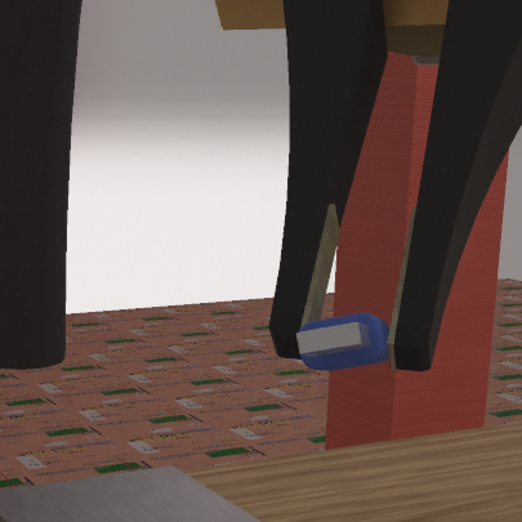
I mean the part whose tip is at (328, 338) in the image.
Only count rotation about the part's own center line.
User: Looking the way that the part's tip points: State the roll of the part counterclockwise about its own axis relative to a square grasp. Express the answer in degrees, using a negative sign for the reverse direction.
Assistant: -15

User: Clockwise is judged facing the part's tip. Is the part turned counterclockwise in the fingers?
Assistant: Yes

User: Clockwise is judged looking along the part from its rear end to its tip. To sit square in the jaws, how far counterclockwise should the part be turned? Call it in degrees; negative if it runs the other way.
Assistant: 15
